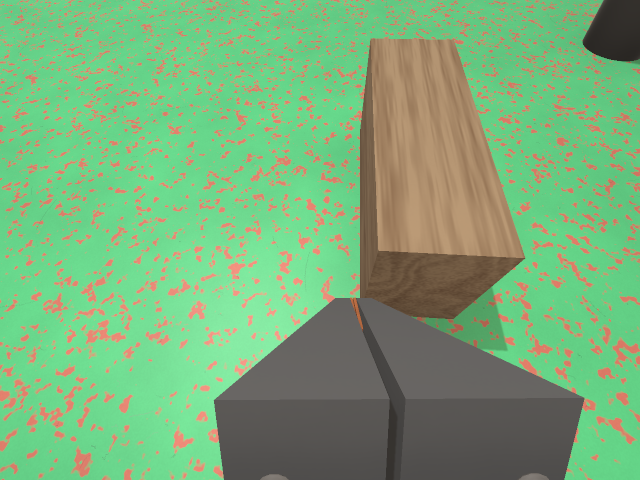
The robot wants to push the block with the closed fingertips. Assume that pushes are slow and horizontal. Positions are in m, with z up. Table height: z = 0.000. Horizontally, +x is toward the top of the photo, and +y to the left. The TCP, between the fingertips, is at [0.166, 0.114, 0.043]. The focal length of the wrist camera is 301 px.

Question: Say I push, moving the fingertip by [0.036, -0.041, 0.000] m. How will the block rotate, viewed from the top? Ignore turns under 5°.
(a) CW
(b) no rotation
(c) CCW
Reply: c

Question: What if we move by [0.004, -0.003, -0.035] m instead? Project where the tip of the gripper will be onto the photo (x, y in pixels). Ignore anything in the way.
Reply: [352, 329]

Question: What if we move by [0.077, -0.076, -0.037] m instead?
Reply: [467, 207]
